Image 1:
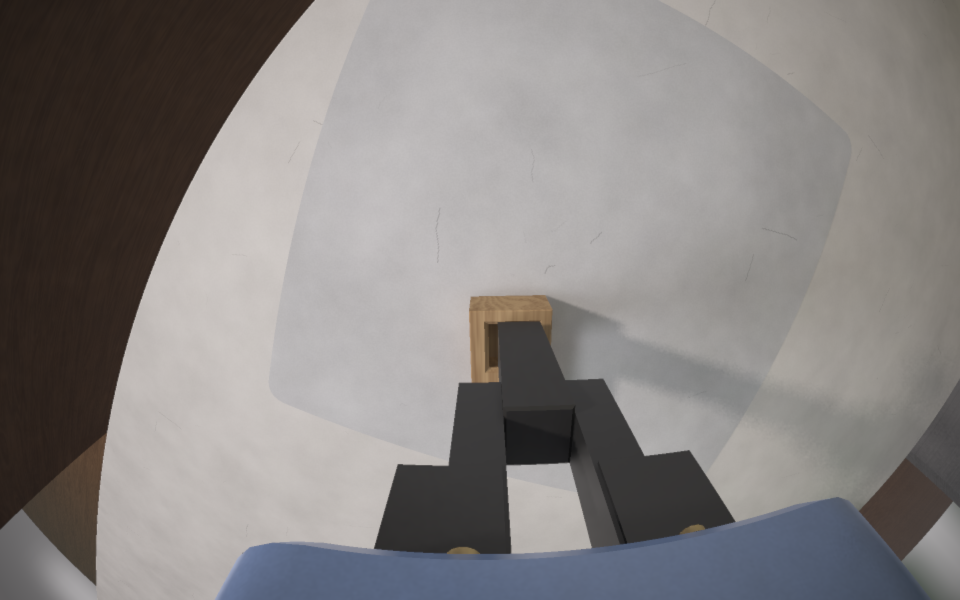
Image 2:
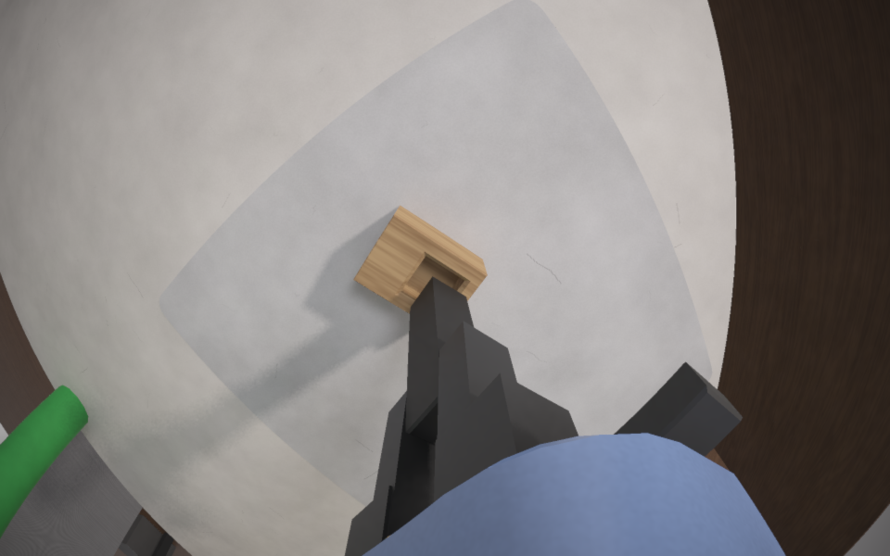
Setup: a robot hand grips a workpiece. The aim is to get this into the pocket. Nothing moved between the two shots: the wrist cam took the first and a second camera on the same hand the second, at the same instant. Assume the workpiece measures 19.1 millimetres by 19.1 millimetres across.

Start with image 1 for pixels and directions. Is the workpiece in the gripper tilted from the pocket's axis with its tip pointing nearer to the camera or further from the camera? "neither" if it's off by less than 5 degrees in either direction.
neither
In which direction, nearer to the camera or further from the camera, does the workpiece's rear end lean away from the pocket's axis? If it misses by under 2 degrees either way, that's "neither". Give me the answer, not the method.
Nearer
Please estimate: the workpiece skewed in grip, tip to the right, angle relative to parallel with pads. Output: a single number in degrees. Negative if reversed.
0
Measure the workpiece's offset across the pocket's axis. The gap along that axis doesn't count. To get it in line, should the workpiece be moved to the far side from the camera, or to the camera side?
To the far side from the camera, 4.5 mm.
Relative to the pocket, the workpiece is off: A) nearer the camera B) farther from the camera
A
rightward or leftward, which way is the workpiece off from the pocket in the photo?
rightward
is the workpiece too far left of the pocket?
no
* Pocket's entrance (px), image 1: (512, 347)
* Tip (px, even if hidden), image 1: (518, 341)
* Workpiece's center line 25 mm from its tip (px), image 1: (523, 361)
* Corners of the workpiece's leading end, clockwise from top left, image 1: (499, 323), (538, 322), (537, 358), (499, 359)
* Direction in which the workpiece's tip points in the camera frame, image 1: [0.02, -0.22, 0.97]
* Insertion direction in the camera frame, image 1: [0.01, -0.29, 0.96]
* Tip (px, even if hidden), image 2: (438, 301)
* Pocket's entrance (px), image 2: (432, 287)
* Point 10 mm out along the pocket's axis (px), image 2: (431, 296)
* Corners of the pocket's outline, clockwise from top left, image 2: (425, 257), (464, 282), (438, 316), (400, 293)
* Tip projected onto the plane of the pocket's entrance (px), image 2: (438, 297)
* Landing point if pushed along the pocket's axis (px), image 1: (518, 337)
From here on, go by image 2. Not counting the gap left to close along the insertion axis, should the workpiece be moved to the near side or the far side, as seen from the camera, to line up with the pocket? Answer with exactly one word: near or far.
near
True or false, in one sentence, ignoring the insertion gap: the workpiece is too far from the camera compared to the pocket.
True, it is too far from the camera.
